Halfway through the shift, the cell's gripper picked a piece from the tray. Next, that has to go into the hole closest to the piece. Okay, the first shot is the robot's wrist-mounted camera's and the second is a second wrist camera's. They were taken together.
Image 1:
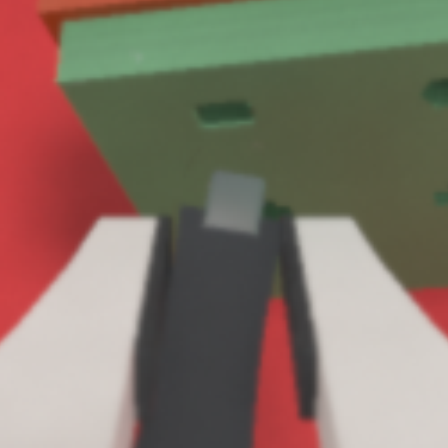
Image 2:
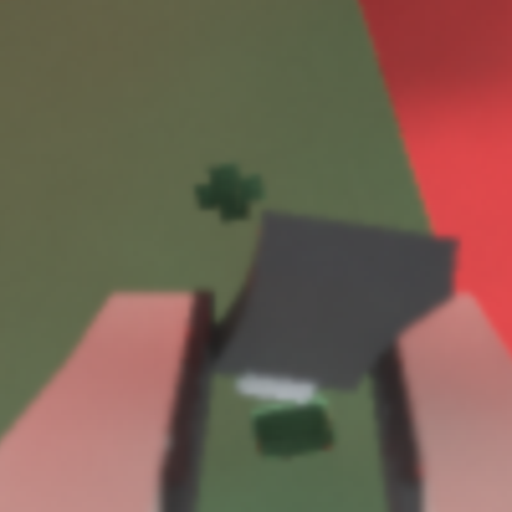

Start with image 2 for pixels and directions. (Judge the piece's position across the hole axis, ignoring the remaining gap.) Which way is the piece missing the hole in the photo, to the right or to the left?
It's missing it to the left.
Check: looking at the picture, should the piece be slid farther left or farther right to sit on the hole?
Farther right
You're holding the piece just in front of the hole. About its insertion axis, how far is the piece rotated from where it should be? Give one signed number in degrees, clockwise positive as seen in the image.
+19°
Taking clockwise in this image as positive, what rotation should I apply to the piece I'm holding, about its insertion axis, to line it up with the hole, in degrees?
-19°
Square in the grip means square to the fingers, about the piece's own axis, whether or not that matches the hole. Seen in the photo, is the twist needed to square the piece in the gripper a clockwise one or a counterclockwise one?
It's a counterclockwise twist.
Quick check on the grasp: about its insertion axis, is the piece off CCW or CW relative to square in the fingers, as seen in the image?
CW
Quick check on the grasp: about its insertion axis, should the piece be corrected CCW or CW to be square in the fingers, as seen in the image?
CCW
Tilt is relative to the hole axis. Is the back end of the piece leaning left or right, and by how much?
Right, 6°
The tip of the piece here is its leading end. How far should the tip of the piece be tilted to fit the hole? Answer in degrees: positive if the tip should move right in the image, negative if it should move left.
+6°
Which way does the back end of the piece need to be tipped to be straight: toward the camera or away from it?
The back end needs to be tipped away from the camera.
